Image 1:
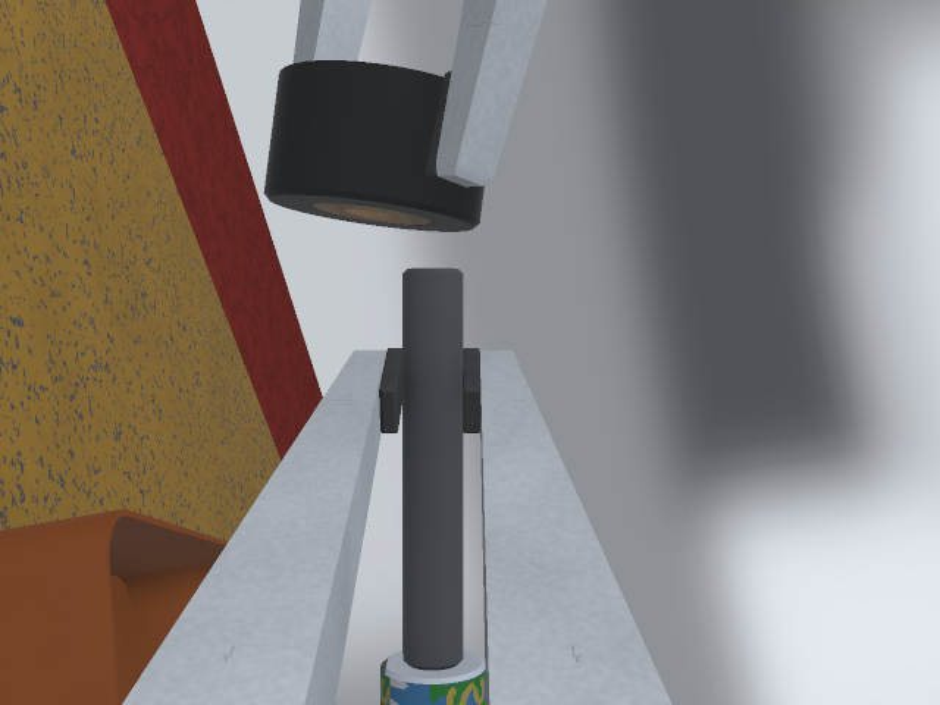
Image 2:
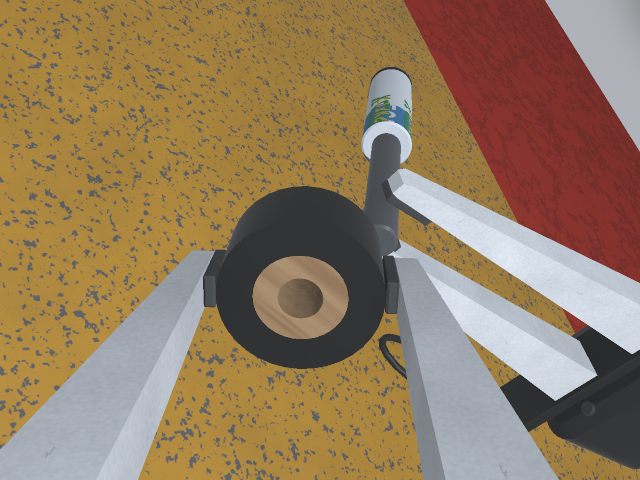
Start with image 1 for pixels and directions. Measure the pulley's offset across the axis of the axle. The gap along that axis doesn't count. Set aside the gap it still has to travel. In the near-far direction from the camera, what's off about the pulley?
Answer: It's too far from the camera.

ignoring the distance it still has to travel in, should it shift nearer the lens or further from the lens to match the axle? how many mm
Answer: nearer the lens, 13.4 mm

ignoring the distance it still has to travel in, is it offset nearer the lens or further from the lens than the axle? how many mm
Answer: further from the lens, 13.4 mm

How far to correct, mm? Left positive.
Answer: -9.2 mm

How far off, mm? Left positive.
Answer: 9.2 mm

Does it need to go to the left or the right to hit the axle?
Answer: right

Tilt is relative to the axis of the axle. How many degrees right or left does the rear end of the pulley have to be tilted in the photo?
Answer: 7.3° left.
